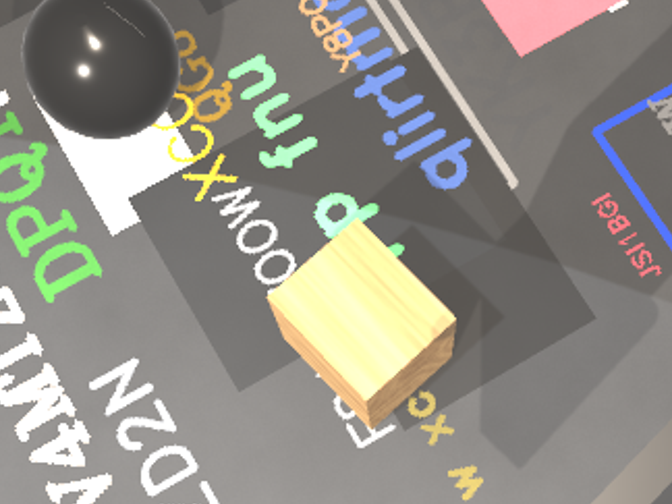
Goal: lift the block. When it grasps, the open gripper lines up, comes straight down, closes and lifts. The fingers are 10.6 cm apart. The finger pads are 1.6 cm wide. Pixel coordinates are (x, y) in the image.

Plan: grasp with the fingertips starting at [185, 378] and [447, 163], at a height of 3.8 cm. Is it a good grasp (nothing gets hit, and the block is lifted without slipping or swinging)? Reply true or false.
true
